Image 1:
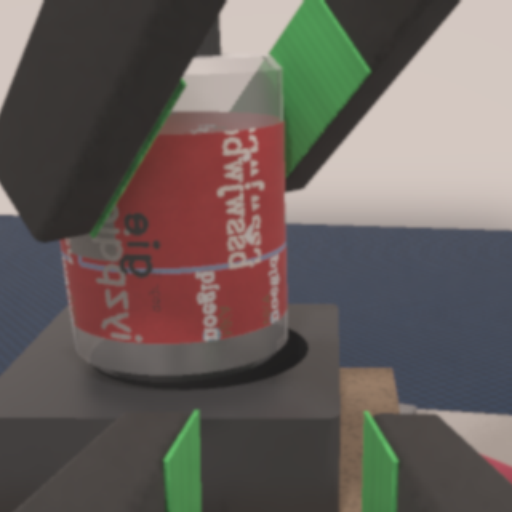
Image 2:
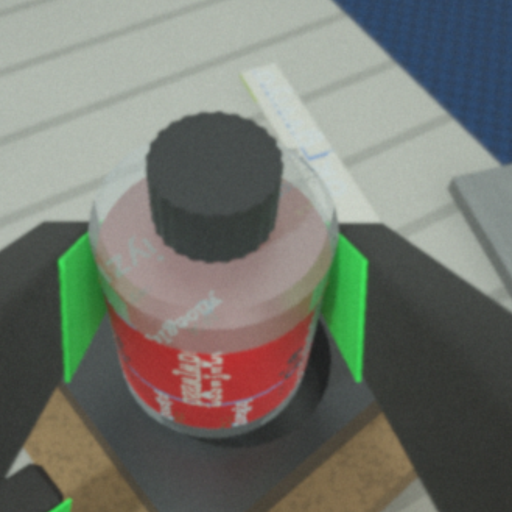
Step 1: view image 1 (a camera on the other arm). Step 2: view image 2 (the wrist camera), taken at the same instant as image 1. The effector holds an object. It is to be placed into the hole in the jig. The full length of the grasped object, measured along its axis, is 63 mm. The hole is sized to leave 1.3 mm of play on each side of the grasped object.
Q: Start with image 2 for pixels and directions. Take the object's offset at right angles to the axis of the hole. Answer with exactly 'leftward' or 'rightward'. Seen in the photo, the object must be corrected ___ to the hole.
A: rightward
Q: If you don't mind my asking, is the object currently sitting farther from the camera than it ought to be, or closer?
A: closer
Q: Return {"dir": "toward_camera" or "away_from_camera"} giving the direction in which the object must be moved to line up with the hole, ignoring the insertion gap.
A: {"dir": "away_from_camera"}
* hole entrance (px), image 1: [200, 349]
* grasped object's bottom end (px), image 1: [183, 346]
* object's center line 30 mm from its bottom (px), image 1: [171, 186]
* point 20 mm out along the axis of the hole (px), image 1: [193, 248]
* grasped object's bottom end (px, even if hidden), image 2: [213, 351]
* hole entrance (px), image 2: [235, 353]
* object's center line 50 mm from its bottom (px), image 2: [214, 215]
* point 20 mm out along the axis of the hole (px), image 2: [238, 309]
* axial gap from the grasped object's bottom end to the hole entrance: 1.9 mm
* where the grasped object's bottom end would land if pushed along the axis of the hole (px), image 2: [213, 355]
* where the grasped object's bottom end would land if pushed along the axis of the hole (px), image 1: [184, 356]
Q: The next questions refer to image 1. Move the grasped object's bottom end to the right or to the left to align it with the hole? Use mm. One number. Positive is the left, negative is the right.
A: -3.3
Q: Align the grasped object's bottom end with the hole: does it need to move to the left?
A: no
